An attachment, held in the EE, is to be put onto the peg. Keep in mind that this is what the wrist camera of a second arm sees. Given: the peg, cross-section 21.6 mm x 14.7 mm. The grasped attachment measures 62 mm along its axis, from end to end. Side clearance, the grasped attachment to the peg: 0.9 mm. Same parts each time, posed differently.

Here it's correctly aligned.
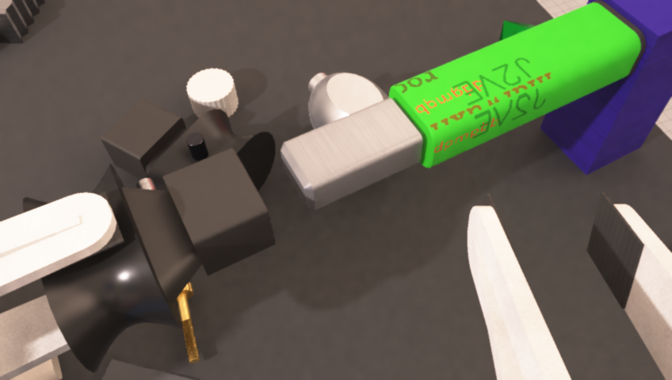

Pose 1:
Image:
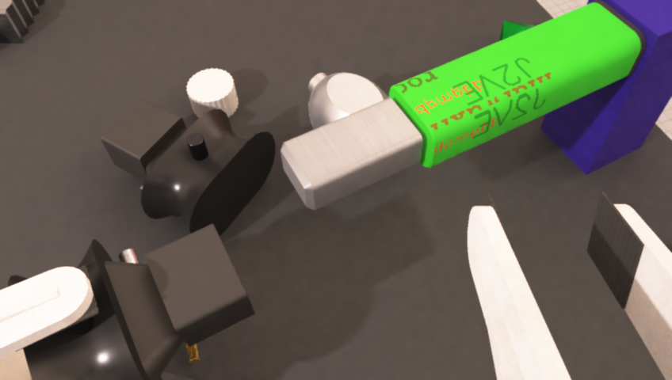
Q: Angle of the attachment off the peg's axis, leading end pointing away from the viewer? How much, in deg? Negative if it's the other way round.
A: -1
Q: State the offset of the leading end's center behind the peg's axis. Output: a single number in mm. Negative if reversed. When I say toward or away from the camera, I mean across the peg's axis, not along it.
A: 10.8
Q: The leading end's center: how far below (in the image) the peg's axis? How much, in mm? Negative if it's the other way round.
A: 18.8
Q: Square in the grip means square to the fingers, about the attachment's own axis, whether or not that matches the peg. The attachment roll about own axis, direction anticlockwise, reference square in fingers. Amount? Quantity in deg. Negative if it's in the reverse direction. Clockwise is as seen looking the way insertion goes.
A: -15
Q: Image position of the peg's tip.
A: x=293, y=178
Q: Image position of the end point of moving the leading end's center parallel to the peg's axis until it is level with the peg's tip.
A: x=311, y=232
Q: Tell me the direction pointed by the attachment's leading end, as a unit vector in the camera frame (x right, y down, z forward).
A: [0.88, -0.41, 0.23]

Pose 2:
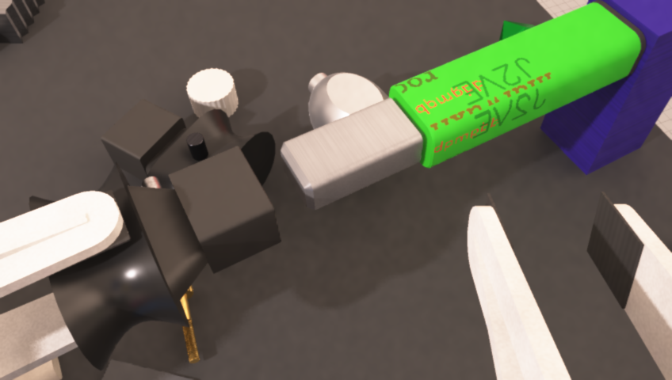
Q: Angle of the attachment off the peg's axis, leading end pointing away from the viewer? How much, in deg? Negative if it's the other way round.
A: 0
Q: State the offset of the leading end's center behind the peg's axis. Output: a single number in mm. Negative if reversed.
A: -0.1
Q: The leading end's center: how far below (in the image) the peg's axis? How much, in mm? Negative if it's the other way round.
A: 0.1
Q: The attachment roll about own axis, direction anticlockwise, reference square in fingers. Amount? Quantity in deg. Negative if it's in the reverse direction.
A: 0
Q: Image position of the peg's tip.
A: x=293, y=178
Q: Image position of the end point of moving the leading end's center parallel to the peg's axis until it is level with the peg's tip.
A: x=293, y=179
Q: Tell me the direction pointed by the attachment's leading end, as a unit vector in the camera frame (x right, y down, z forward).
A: [0.88, -0.40, 0.25]

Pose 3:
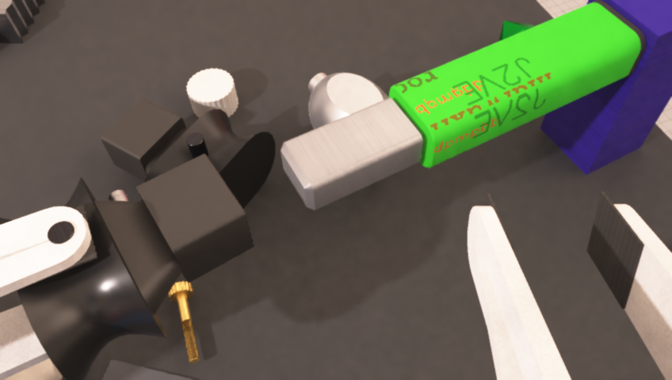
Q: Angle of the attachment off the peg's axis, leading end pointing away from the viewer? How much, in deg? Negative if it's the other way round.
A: 4
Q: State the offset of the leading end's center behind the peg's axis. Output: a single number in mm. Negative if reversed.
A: 2.5
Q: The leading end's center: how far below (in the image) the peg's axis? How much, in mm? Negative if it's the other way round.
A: -1.9
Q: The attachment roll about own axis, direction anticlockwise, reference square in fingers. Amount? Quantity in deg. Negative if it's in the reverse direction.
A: 0
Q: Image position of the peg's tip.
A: x=293, y=178
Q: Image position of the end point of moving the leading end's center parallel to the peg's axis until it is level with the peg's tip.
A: x=289, y=174
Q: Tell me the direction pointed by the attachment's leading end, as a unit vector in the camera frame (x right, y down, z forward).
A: [0.84, -0.46, 0.31]

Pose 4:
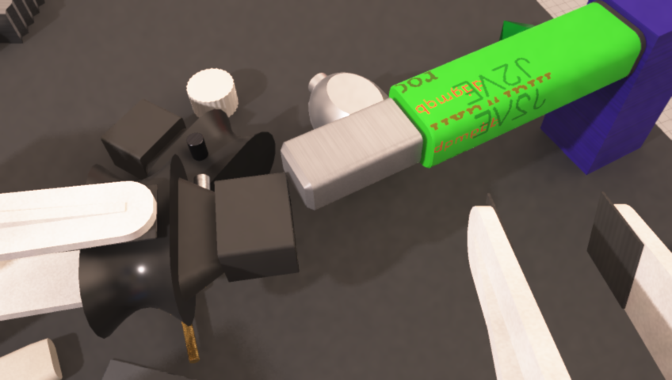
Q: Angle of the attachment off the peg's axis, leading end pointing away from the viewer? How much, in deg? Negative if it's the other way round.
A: -11
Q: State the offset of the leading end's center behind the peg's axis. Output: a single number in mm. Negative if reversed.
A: 5.0
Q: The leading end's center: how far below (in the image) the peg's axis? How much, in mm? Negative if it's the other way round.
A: 12.9
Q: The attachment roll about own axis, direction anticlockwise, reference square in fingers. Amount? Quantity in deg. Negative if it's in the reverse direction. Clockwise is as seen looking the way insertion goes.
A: 0
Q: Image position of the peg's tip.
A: x=293, y=178
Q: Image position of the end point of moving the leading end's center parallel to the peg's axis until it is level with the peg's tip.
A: x=307, y=215
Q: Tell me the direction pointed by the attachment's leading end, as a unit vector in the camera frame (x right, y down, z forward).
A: [0.99, -0.13, 0.06]

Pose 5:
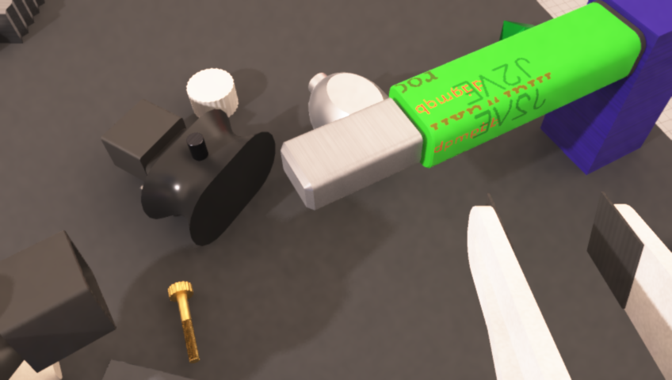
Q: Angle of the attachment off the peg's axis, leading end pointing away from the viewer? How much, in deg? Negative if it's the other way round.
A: 4
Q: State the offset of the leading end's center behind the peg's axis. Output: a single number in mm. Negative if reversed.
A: -0.4
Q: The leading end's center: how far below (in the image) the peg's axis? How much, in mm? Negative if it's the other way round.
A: 2.7
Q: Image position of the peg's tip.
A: x=293, y=178
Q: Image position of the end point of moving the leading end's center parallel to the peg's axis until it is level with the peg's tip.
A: x=297, y=186
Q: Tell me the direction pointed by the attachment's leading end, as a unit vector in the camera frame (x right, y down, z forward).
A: [0.83, -0.46, 0.31]

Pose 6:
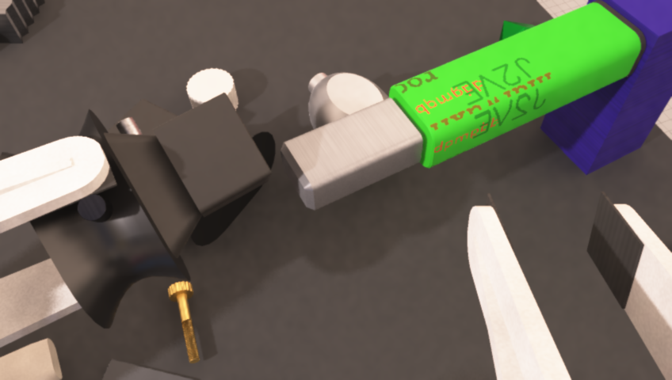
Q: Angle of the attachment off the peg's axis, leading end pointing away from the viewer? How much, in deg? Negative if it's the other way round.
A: -2
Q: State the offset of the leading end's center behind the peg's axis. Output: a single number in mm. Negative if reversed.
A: -5.5
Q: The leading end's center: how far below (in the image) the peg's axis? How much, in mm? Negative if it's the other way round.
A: -17.2
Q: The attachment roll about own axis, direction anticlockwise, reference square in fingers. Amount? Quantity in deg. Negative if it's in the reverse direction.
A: -31
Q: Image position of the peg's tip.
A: x=293, y=178
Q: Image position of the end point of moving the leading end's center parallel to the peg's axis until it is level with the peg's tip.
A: x=274, y=127
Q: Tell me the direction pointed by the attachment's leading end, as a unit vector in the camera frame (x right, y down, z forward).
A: [0.85, -0.49, 0.20]

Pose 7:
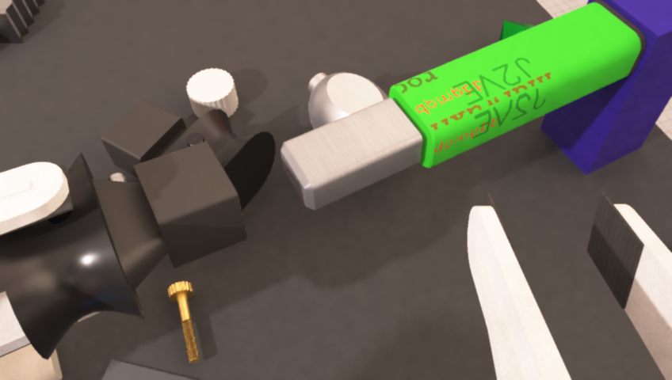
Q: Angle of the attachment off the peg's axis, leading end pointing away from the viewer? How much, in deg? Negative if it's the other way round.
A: 4
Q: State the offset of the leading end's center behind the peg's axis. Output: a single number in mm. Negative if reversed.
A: -1.5
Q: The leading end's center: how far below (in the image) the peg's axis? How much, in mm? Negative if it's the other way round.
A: -5.3
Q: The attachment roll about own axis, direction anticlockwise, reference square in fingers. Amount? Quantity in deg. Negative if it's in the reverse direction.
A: 0
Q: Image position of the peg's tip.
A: x=293, y=178
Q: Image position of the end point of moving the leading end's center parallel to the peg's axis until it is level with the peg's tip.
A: x=287, y=163
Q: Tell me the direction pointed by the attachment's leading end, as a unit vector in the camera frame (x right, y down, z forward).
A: [0.88, -0.35, 0.31]
